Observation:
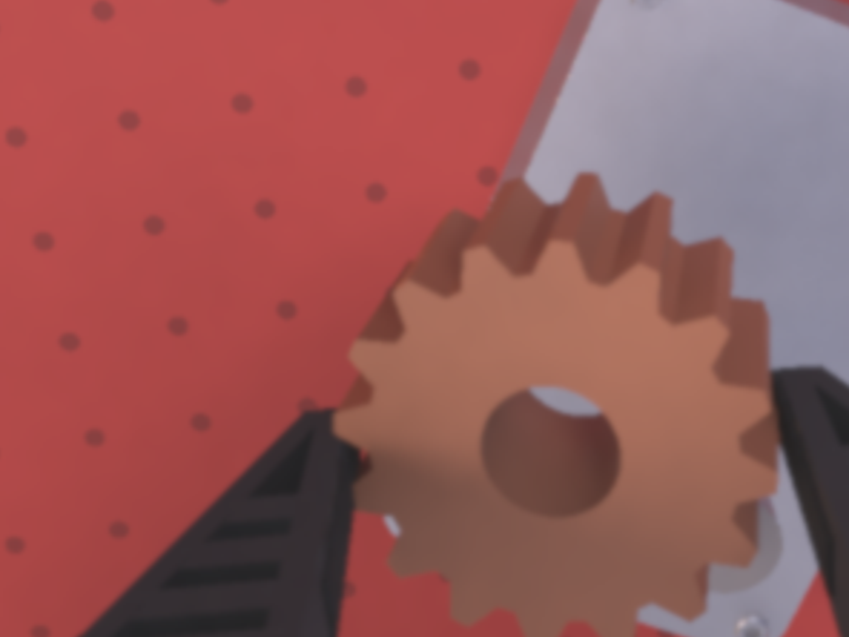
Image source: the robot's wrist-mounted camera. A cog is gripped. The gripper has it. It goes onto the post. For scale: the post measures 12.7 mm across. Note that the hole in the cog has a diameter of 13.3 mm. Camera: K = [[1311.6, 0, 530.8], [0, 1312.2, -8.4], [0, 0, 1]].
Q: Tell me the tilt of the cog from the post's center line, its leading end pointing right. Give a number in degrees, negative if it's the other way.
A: 10

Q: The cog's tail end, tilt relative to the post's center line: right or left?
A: Left

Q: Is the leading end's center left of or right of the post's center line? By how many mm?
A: Left, 12.3 mm

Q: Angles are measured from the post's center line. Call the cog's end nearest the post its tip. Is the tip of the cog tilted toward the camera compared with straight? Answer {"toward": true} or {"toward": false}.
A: {"toward": false}

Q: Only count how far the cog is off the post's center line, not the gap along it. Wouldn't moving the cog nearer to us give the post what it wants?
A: No

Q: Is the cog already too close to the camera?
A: Yes
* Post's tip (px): [728, 546]
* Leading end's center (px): [577, 357]
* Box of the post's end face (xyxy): [673, 498, 782, 593]
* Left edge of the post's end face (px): [673, 556]
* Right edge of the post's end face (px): [782, 536]
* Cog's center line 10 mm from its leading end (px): [564, 404]
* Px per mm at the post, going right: 8.7
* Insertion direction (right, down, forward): [-0.02, -0.25, 0.97]
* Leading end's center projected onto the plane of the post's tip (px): [575, 337]
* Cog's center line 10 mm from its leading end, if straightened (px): [583, 410]
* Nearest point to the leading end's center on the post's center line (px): [734, 571]
